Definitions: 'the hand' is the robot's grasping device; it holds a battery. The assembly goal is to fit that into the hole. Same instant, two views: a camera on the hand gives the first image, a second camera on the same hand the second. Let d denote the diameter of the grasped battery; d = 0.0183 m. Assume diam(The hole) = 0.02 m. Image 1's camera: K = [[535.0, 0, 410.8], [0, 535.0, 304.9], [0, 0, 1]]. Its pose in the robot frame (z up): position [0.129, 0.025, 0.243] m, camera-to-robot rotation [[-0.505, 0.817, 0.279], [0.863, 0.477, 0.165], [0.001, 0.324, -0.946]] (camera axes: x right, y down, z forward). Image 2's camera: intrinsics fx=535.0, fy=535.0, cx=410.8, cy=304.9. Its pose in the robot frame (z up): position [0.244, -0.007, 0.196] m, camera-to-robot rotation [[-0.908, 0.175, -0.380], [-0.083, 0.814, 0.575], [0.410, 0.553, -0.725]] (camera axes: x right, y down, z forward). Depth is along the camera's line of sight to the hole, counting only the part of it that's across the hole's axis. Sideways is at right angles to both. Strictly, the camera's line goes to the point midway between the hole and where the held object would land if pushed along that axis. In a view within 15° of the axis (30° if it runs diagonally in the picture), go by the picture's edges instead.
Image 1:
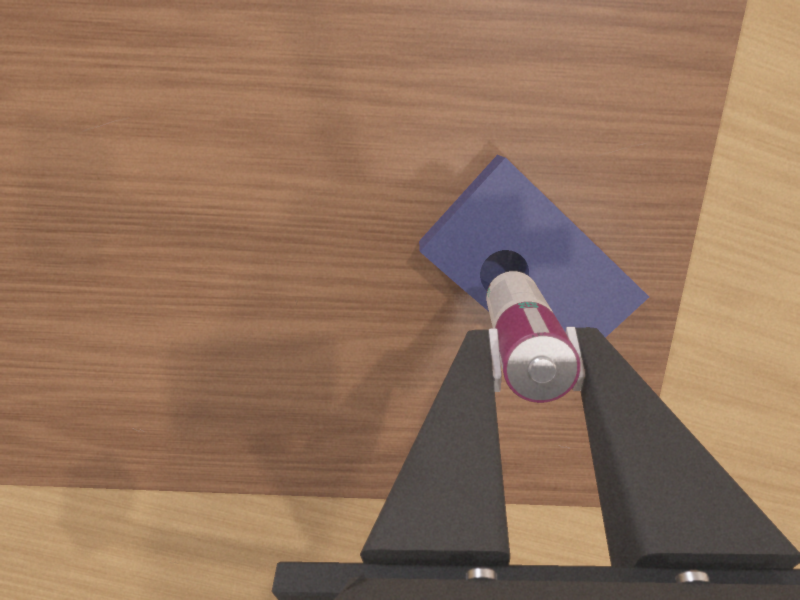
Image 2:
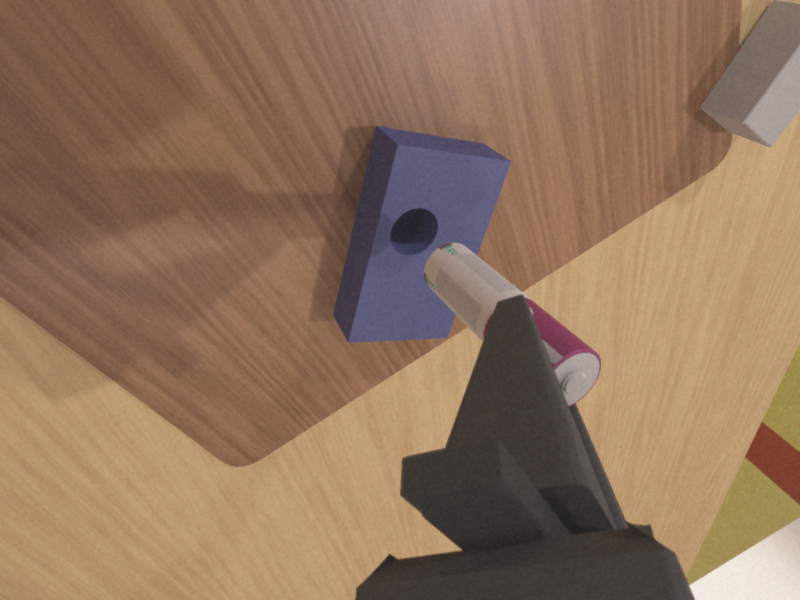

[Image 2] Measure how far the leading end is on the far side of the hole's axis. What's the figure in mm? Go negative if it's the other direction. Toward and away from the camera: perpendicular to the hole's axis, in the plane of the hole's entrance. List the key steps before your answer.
Image 2: leading end at [447, 267], hole at [414, 232]
Image 1: leading end at [512, 296], hole at [504, 274]
Let g be the gap along the axis, d the offset away from image 2's camera, and s the offset to the right in image 2
s ≈ 0.4 mm
In image 2 it looks 16.2 mm out along the axis: 0.61 g + 0.79 d = 16.2
In image 1 it looks -1.8 mm across the axis (right is positive): 0.93 d + 0.37 s = -1.8
Solving: g = 29.3 mm, d = -2.1 mm
Answer: -2.1
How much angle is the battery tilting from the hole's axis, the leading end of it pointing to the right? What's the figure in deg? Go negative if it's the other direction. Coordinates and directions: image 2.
-3
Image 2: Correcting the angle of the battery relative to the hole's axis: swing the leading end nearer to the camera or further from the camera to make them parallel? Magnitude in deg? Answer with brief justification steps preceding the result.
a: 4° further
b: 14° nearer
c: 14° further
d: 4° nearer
Leading end at [447, 267]
50 mm back along its center line: [535, 347]
If it were straight, that would be at [532, 360]
The difference has a component of 6.8 px nearer to the camera
At about 2.15 px/mm, that's 6.8 / 2.15 = 3.2 mm
Its tail end leans asin(3.2 / 50) = 4° that way, so its leading end points further from the camera
Answer: d
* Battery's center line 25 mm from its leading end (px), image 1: [521, 317]
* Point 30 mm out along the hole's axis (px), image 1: [518, 296]
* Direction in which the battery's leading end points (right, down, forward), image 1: [0.07, -0.28, 0.96]
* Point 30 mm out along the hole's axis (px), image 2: [451, 272]
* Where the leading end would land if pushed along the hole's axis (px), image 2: [412, 228]
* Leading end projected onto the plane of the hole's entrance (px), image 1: [499, 274]
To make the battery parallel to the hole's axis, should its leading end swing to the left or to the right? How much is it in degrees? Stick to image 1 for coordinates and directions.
2° left
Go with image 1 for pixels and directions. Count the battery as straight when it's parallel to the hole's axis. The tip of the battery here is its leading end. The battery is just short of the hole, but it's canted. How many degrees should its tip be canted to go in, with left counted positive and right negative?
+2°
